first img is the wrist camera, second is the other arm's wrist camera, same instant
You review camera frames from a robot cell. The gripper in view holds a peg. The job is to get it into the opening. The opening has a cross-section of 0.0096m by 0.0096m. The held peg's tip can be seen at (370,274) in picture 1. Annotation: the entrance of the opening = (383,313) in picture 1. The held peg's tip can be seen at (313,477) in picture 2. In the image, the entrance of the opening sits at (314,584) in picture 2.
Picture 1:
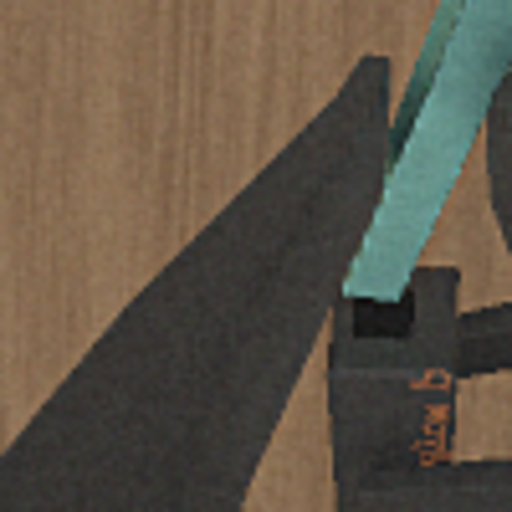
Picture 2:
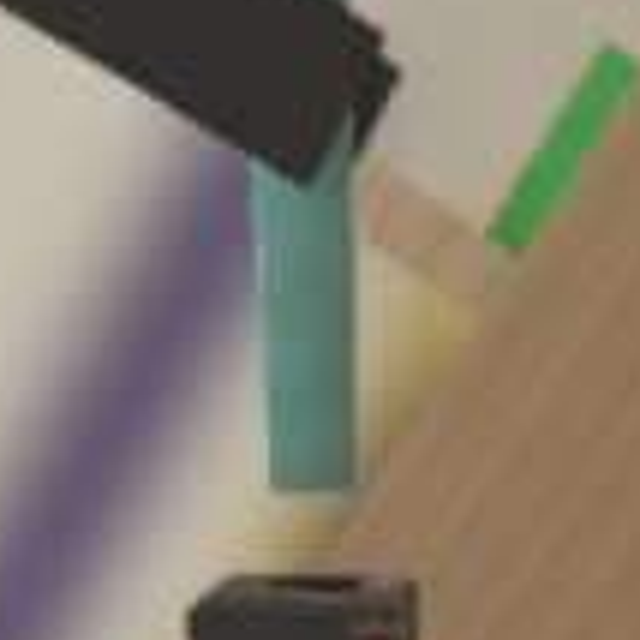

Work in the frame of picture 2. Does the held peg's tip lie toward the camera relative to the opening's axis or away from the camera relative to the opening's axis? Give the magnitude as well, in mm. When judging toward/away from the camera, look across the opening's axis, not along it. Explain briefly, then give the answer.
Picture 2: leading end at (313,477), opening at (314,584)
Picture 1: leading end at (370,274), opening at (383,313)
Let g be the gap along the axis, d the offset away from picture 2's camera, and s the offset to the right in picture 2
s ≈ -0.2 mm
In picture 2 it looks 11.0 mm out along the axis: 0.99 g + 0.14 d = 11.0
In picture 1 it looks -2.0 mm across the axis (right is positive): -1.0 d - 0.07 s = -2.0
Solving: g = 10.8 mm, d = 2.0 mm
Final answer: Away, 2.0 mm
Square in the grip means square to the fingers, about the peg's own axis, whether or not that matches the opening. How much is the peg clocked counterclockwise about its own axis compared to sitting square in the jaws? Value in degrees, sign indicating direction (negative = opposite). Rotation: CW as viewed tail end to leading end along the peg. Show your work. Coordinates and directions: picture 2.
Across its leading end, its midline runs from (270,478) to (356,476)
Square in the fingers, that would run from (271,476) to (355,478)
So it's rolled about 5° counterclockwise
Final answer: 5
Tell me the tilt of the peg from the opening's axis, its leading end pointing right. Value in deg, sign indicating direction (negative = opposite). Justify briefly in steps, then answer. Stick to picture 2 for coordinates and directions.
Leading end at (313,477)
20 mm back along its center line: (307,276)
If it were straight, that would be at (313,271)
The difference has a component of 5.5 px left
At about 10.08 px/mm, that's 5.5 / 10.08 = 0.5 mm
Its tail end leans asin(0.5 / 20) = 1° that way, so its leading end points right
Final answer: 1
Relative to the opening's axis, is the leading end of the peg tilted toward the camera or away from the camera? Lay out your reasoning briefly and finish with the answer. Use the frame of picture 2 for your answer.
If it were straight, the peg would be seen about 86° from end-on
It's seen about 70° from end-on
Its tail end leans 86 - 70 = 16° toward the camera, so its leading end points away from the camera
Final answer: Away
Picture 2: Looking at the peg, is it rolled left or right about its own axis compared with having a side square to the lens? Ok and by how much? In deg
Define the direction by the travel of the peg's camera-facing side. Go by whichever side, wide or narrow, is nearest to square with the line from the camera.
Hard to tell from this view: probably between 23° left and 10° right. A closer look or another angle would help.
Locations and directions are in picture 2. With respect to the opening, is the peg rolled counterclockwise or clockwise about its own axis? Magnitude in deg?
Counterclockwise, 5°
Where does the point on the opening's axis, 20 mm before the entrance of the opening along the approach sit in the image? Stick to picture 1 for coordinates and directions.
(382,234)
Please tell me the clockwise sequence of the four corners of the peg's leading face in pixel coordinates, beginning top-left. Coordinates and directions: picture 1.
(341,247), (397,254), (399,302), (341,294)
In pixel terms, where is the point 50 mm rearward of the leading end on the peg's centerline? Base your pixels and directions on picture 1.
(471,42)
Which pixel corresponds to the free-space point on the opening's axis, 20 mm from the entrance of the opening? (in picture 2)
(314,385)
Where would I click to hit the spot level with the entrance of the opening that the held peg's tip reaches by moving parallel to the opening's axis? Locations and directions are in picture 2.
(313,581)
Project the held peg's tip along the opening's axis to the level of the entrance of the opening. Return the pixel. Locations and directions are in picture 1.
(371,315)
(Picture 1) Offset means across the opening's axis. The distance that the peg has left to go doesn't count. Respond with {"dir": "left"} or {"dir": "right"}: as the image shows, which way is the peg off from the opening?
{"dir": "left"}
